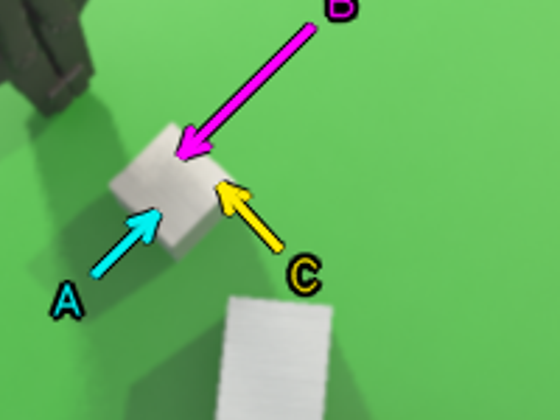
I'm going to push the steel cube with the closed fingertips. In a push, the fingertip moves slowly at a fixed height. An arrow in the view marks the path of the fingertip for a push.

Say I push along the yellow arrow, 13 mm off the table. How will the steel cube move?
It slides, and turns counterclockwise by about 20° (seen from above).
